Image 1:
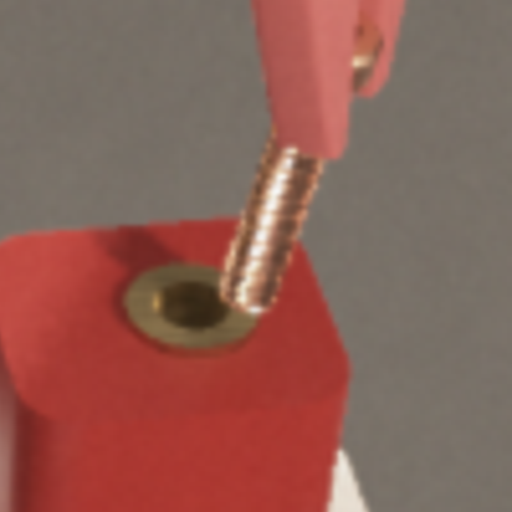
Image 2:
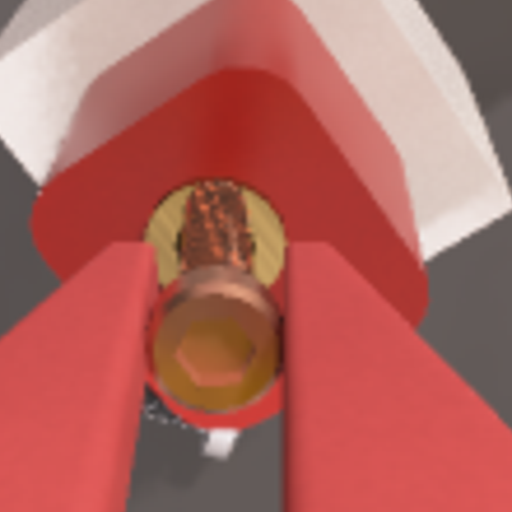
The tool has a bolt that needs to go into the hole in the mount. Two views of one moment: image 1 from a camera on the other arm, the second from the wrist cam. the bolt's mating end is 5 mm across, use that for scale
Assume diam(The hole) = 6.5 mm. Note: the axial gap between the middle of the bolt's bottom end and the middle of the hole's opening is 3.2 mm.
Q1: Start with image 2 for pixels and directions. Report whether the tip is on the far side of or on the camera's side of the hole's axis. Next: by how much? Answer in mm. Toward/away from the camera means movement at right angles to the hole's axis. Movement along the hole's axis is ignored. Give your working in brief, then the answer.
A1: Image 2: tip at [216, 210], hole at [215, 246]
Image 1: tip at [247, 293], hole at [192, 305]
Let g be the gap along the axis, d the offset away from image 2's camera, and s the offset to the right in image 2
s ≈ -0.3 mm
In image 2 it looks -2.8 mm out along the axis: 0.45 g + 0.89 d = -2.8
In image 1 it looks 1.5 mm out along the axis: 0.78 g + 0.26 d - 0.57 s = 1.5
Solving: g = 3.3 mm, d = -4.8 mm
Answer: 4.8 mm to the camera's side
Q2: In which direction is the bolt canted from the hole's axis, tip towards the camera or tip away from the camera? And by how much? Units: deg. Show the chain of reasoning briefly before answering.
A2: If it were straight, the bolt would be seen about 25° from end-on
It's seen about 15° from end-on
Its rear end leans 25 - 15 = 10° towards the camera, so its tip points away from the camera
Answer: 10° away
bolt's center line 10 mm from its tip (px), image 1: [275, 209]
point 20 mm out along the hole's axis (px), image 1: [213, 113]
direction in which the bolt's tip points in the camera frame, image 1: [-0.19, 0.62, 0.76]
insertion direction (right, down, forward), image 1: [-0.05, 0.72, 0.70]
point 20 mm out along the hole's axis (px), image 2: [199, 380]
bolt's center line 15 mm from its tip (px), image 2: [216, 269]
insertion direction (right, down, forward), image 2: [0.00, -0.50, 0.87]
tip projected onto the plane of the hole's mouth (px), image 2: [218, 193]
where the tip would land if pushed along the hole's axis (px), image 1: [243, 323]
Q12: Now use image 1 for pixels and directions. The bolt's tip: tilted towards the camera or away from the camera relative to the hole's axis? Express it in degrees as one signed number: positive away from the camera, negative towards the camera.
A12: 6
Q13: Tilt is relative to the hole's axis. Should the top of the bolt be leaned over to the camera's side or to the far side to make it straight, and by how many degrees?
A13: To the far side, 6 degrees.
